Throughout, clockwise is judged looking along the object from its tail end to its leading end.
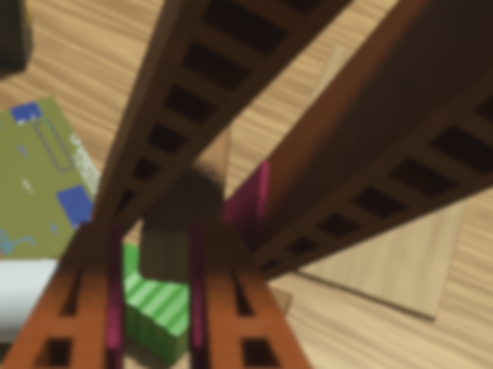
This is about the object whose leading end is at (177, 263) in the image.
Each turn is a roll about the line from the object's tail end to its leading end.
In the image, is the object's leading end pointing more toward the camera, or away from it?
toward

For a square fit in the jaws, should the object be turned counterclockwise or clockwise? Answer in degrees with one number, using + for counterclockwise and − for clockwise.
26

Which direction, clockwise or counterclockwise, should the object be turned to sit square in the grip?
counterclockwise
